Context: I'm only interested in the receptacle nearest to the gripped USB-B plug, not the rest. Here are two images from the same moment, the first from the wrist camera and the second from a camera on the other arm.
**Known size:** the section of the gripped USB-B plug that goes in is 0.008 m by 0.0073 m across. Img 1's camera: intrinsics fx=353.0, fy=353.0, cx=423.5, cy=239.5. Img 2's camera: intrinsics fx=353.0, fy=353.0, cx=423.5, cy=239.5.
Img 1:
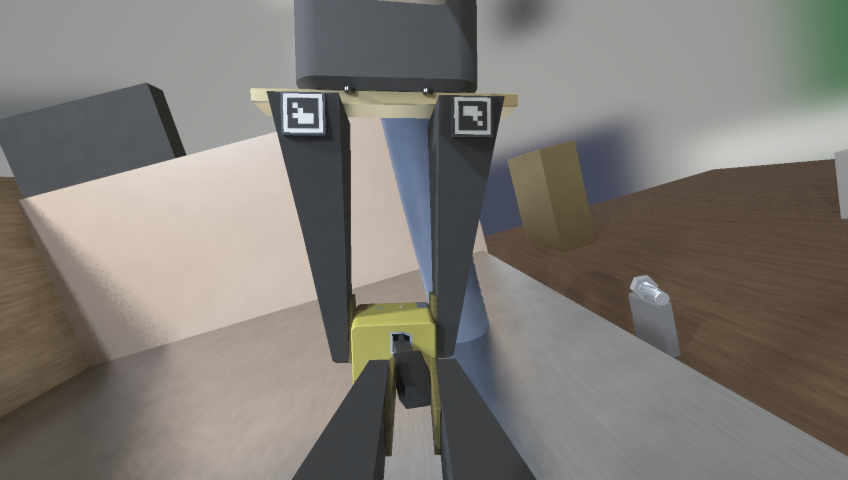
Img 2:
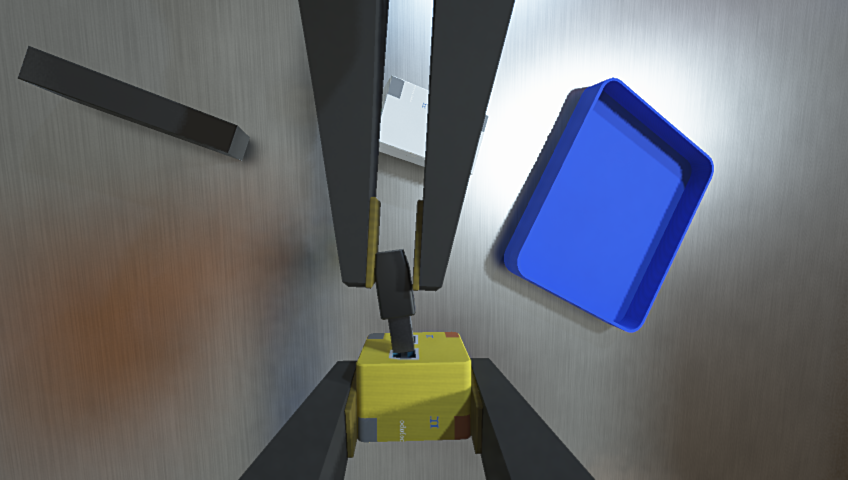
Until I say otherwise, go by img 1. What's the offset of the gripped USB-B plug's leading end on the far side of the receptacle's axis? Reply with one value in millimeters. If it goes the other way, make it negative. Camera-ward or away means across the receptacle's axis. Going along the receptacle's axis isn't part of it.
2.2
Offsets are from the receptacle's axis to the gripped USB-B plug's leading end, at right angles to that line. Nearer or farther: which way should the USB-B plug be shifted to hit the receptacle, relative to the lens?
Nearer
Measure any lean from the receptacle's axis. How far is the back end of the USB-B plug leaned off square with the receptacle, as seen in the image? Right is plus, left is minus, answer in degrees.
8°
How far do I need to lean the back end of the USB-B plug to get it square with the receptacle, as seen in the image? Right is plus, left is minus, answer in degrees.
-8°
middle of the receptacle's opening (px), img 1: (401, 342)
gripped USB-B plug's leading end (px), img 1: (401, 348)
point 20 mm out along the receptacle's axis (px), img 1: (403, 368)
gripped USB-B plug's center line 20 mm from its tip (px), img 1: (410, 374)
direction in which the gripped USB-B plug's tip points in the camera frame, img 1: [-0.23, -0.20, 0.95]
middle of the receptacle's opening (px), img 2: (404, 353)
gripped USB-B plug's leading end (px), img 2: (403, 348)
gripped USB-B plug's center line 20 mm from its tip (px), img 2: (395, 290)
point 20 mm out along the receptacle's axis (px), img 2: (403, 293)
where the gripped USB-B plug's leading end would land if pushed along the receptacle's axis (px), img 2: (404, 351)
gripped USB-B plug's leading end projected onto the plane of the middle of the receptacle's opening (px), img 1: (401, 347)
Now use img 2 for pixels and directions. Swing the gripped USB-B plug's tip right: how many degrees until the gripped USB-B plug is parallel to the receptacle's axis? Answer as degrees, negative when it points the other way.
-8
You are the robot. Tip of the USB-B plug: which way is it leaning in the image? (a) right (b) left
a
